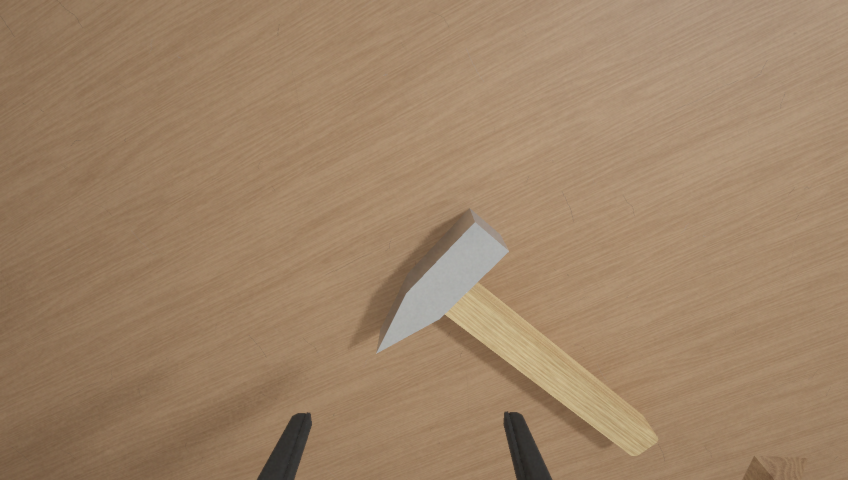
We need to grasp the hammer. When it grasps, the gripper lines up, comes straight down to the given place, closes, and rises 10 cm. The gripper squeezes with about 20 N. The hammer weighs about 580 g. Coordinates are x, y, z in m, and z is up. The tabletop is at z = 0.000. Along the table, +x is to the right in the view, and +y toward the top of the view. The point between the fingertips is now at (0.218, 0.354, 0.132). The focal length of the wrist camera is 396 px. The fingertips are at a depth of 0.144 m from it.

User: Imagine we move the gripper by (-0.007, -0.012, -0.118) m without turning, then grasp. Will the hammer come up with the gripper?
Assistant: No.

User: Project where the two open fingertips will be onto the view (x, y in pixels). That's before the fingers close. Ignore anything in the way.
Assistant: (349, 291) and (456, 290)

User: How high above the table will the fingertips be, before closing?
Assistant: 0.014 m

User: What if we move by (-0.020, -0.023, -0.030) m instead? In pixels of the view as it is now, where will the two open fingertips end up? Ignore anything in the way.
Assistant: (289, 406) and (443, 405)

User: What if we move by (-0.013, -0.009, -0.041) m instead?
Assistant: (307, 365) and (456, 364)
